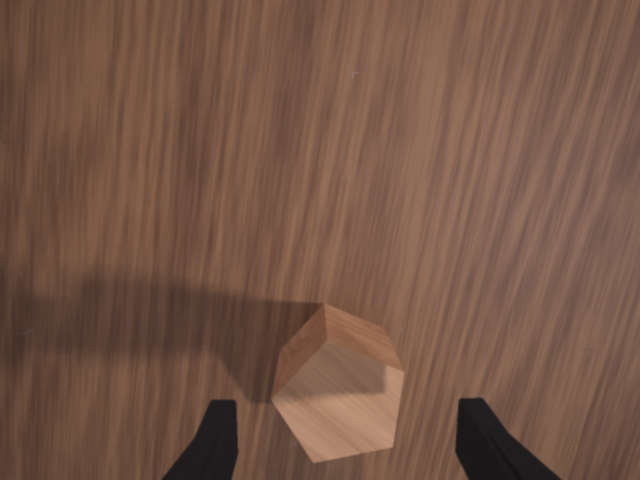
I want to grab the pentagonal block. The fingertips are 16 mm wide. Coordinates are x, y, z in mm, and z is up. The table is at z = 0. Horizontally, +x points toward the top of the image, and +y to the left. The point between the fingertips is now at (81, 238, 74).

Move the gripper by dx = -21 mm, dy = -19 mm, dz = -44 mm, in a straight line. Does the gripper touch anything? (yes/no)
yes

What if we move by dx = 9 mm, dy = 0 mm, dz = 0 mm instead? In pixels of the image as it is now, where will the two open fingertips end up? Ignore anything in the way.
(236, 401) and (457, 399)

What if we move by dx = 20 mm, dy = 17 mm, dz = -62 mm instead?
(223, 297) and (372, 297)

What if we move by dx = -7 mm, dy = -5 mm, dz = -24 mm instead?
(264, 401) and (445, 400)
